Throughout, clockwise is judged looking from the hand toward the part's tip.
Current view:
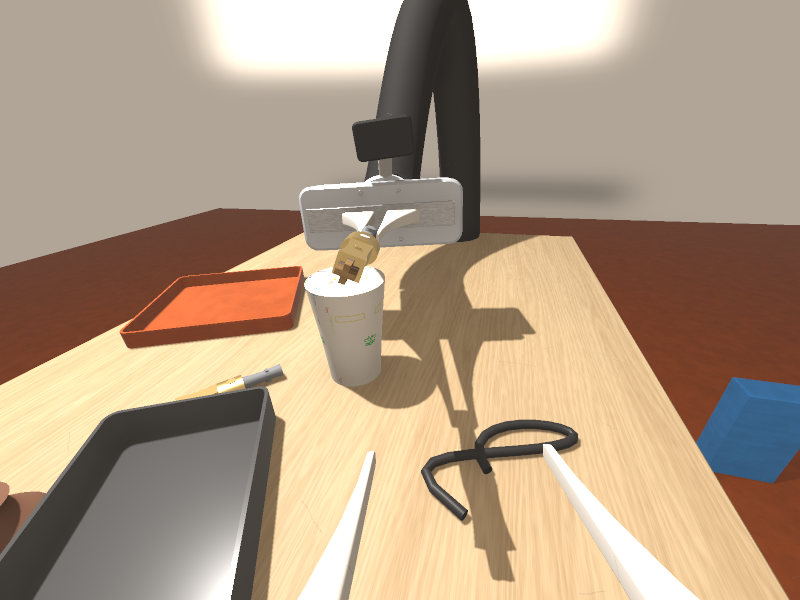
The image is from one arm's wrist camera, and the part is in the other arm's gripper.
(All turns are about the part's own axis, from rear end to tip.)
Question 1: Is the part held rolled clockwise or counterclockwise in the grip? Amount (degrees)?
25 deg counterclockwise
